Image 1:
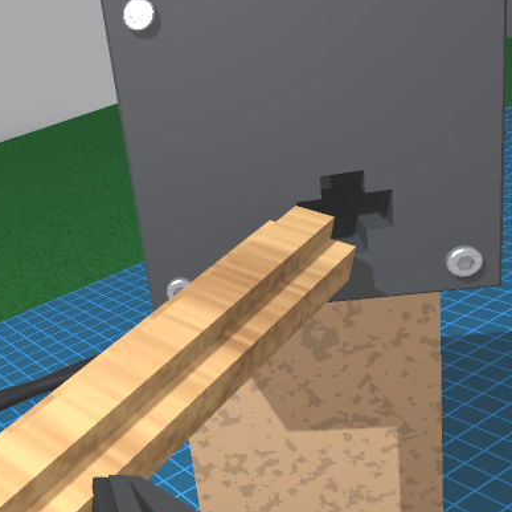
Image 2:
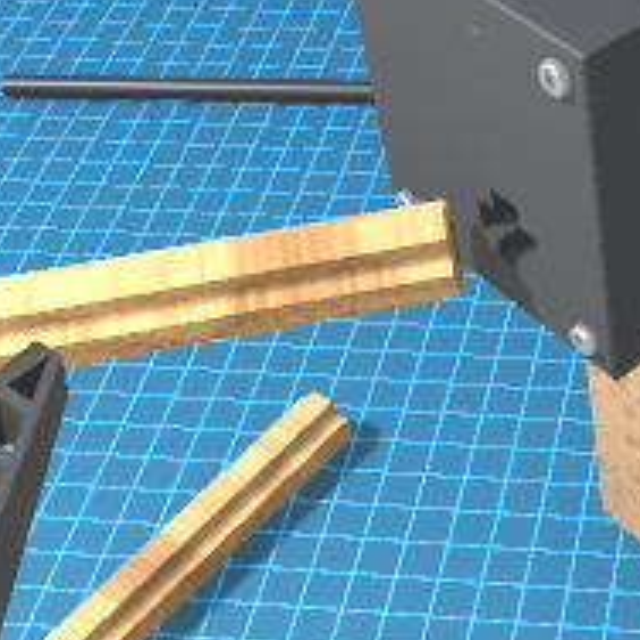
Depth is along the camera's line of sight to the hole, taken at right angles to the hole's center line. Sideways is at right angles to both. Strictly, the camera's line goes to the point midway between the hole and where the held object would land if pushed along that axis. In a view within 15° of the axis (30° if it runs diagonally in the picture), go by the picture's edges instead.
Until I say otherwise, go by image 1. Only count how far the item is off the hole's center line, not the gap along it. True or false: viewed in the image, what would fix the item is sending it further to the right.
True

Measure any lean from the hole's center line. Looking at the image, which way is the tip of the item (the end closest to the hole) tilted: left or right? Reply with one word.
right

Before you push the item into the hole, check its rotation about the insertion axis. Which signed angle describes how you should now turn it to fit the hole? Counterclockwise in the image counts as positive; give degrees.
+13°

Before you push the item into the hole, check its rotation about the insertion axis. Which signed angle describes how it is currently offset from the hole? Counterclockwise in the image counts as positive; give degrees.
-13°

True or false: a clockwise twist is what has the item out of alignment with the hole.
True
